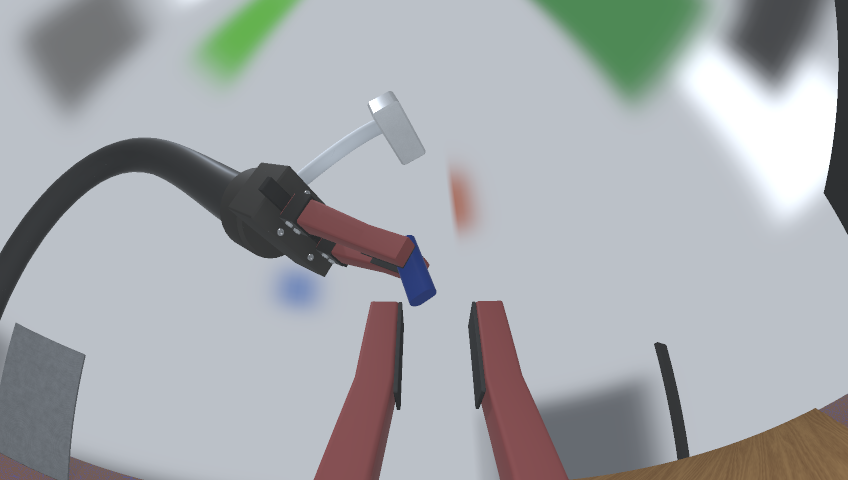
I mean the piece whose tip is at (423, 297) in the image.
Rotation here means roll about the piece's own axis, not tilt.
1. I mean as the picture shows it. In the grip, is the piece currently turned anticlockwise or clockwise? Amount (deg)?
Anticlockwise, 14 degrees
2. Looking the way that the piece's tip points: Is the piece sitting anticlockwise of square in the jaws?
No
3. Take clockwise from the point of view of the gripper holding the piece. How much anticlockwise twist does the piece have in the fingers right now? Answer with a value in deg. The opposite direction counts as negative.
-14
